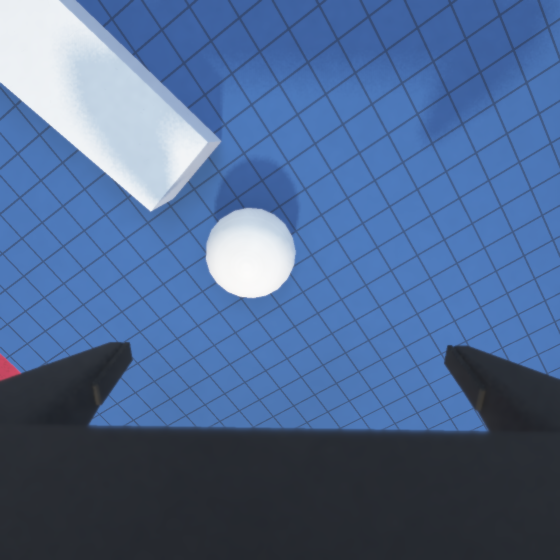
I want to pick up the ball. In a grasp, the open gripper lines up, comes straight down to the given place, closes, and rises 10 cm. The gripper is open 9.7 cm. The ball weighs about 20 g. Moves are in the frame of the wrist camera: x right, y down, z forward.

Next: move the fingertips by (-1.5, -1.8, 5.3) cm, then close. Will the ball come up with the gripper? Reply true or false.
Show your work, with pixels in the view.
Open fingertips: (143, 290) and (358, 291)
Their height above the table: 2.7 cm
Way in: clear.
The fingers overlap it by 0.9 cm from their tips.
They meet a corner or a slope.
That's too steep for friction to hold.
Answer: false

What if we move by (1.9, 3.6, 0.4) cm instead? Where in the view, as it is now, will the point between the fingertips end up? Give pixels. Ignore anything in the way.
(345, 464)

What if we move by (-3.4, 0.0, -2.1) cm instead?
(156, 368)

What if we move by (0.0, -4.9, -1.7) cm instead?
(288, 181)

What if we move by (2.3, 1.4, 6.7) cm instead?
(332, 354)
